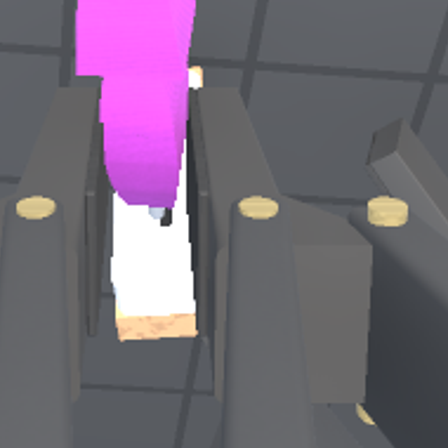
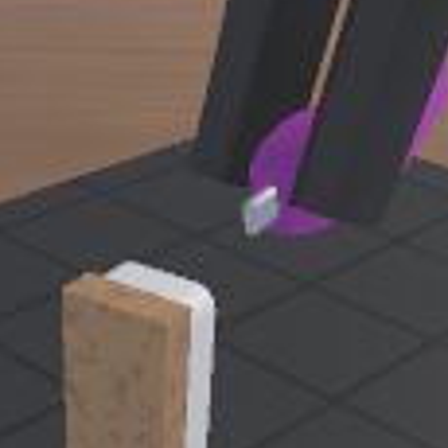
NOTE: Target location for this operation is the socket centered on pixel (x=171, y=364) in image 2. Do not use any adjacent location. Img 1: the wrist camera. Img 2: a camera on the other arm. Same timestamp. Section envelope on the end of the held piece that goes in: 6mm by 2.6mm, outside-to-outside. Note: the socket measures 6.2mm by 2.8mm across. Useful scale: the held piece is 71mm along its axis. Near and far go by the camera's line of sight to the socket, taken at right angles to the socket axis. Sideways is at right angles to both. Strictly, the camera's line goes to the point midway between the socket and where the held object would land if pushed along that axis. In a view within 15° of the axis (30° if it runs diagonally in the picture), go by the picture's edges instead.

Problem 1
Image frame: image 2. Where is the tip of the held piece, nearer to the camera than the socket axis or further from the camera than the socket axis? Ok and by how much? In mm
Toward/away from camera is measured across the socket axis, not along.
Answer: Nearer, 13 mm

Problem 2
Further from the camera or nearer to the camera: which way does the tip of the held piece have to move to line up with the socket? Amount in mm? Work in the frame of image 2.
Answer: Further, 13 mm

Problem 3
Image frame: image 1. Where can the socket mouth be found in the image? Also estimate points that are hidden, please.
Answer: x=165, y=215

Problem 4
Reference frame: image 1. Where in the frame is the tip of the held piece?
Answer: x=157, y=205

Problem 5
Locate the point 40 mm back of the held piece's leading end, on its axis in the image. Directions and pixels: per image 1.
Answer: x=138, y=39

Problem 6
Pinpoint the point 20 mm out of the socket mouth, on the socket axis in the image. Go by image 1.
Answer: x=155, y=142

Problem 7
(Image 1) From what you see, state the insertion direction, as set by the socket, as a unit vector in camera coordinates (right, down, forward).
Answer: [0.11, 0.82, 0.57]

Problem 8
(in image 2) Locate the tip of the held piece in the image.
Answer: x=250, y=218

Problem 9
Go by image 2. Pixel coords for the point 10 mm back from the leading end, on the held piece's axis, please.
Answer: x=280, y=195

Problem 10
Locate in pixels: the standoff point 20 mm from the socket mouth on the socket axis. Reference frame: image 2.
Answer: x=232, y=318

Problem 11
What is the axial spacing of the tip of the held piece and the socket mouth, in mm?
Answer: 22 mm

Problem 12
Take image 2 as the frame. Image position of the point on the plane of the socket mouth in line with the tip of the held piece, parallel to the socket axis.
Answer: x=179, y=266

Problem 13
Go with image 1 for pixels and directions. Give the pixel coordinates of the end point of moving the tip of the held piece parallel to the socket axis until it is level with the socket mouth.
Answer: x=170, y=289

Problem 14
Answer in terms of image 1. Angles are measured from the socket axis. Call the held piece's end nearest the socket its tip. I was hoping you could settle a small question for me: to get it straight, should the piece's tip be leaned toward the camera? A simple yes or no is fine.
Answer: Yes

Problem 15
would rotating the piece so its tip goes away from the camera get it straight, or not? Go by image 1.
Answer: no
